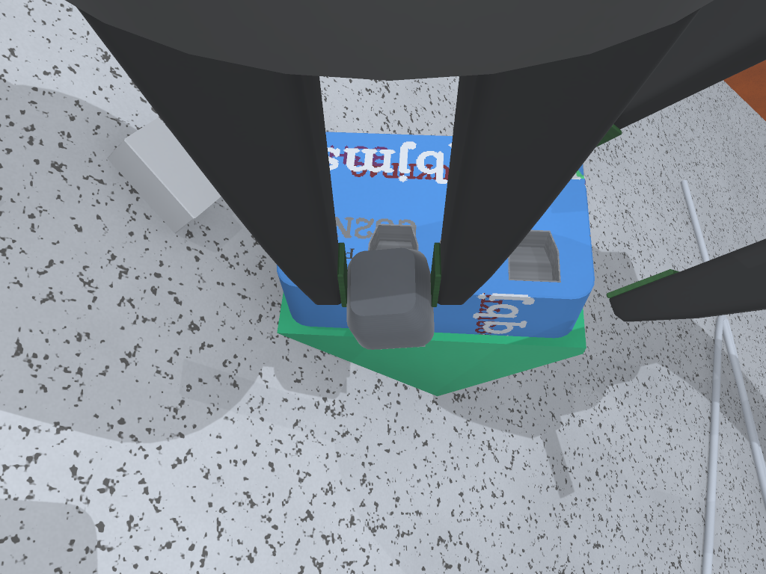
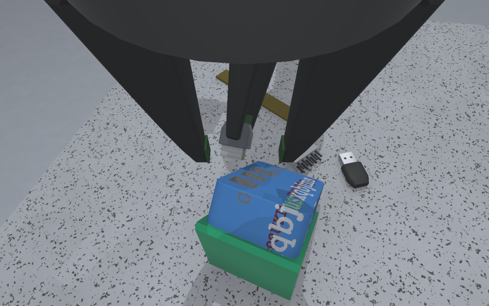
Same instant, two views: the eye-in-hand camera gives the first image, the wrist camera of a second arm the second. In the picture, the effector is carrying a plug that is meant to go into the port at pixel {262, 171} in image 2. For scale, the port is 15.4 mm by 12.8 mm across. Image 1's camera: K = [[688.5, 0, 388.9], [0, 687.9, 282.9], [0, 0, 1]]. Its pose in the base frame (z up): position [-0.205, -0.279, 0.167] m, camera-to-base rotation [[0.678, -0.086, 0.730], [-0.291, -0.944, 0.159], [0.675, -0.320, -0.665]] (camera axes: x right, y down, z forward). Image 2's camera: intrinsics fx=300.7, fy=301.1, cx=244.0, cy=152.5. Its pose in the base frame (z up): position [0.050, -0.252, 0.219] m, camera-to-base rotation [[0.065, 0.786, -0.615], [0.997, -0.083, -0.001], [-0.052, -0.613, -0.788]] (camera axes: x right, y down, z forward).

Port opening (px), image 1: (393, 249)
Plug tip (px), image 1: (400, 320)
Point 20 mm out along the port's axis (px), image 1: (391, 206)
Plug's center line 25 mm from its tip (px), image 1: (382, 281)
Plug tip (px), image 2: (232, 158)
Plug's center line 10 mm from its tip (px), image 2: (235, 144)
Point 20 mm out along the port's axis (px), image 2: (270, 143)
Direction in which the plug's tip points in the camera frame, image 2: [-0.19, 0.98, 0.03]
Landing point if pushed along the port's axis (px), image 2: (231, 162)
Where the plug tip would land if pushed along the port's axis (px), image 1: (400, 325)

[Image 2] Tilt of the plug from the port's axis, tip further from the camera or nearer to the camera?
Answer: Nearer

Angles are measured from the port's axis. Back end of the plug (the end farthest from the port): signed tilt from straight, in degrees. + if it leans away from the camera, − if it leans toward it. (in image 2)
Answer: 9°

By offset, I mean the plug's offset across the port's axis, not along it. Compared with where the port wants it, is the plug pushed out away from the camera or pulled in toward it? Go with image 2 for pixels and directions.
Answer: Pushed out

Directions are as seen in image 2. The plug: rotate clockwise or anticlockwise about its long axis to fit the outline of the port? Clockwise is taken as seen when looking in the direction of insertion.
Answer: Clockwise

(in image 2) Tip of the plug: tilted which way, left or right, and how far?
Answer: 4° to the right

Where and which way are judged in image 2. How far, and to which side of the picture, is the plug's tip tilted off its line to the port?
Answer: 4° to the right
